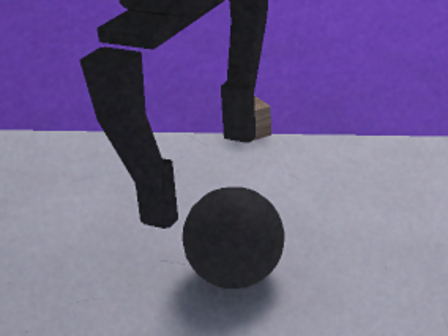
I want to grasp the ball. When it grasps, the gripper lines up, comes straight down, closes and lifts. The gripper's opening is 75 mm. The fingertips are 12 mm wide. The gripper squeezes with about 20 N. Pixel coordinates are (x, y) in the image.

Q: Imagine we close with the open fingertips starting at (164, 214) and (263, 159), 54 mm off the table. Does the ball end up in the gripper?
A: No
